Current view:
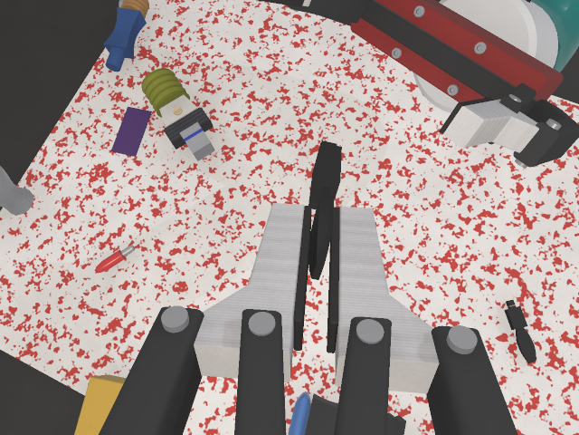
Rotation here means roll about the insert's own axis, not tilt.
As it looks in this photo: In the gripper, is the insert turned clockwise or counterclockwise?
Clockwise
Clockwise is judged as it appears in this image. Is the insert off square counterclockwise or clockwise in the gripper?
Clockwise
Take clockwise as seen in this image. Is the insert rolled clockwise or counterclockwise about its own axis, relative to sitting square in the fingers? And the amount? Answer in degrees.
11 deg clockwise
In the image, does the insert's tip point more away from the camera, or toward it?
Away
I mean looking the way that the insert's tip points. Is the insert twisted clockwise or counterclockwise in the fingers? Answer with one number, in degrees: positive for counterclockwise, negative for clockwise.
-11
